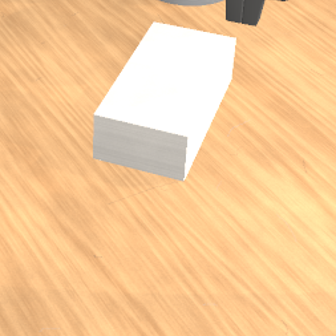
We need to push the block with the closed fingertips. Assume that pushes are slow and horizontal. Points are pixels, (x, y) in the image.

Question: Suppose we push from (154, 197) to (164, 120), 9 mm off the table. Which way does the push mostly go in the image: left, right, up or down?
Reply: up

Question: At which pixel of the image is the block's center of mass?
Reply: (167, 95)

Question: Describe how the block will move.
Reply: It slides along with almost no turn.
